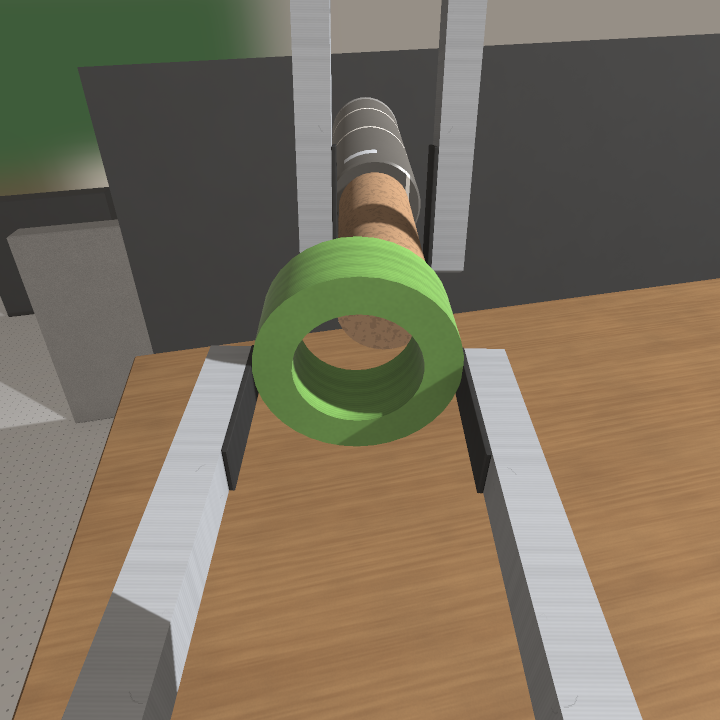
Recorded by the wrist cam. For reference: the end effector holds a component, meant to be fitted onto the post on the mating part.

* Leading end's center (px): [356, 323]
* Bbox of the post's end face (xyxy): [336, 264, 435, 348]
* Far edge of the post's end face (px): [388, 349]
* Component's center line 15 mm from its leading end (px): [358, 366]
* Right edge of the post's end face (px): [435, 304]
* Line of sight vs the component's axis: 32°
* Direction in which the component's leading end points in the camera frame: [-0.02, -0.59, 0.81]
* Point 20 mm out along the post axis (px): [392, 363]
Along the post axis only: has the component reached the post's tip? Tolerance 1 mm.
No
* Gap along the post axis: 5.9 mm
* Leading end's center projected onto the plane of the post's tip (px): [356, 309]
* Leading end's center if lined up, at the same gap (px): [387, 323]
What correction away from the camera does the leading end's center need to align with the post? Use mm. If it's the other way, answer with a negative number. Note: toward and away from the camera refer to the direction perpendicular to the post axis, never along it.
0.5
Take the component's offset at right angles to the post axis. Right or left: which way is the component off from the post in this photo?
It's off to the left.
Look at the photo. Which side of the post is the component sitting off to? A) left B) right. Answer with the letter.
A
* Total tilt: 0°
